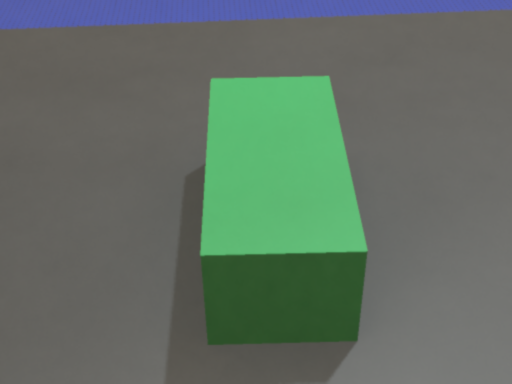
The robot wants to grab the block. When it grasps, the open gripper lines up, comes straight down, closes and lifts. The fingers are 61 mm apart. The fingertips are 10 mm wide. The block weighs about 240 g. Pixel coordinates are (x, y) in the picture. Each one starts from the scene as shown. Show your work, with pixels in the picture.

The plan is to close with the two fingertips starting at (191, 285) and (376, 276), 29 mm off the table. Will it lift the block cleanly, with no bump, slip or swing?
Way in: clear.
The fingers overlap it by 14 mm from their tips.
Width at the pads: 52 mm
Once gripped, the pads press on it head-on.
Weight: about 240 g
Center of mass: (275, 194), 57 mm horizontally from the middle of where it's gripped
The pads can hold that.
Answer: Yes

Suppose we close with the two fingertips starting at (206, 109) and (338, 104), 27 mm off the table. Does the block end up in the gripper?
Way in: clear.
The fingers overlap it by 15 mm from their tips.
Width at the pads: 52 mm
Once gripped, the pads press on it head-on.
Weight: about 240 g
Center of mass: (275, 194), 58 mm horizontally from the middle of where it's gripped
The pads can hold that.
Answer: Yes.

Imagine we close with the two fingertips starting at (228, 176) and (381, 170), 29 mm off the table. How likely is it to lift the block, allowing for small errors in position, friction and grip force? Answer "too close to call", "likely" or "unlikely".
Way in: a finger hits the block at (223, 154).
Answer: unlikely

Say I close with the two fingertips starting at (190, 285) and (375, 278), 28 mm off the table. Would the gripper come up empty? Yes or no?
Way in: clear.
The fingers overlap it by 14 mm from their tips.
Width at the pads: 52 mm
Once gripped, the pads press on it head-on.
Weight: about 240 g
Center of mass: (275, 194), 57 mm horizontally from the middle of where it's gripped
The pads can hold that.
Answer: No
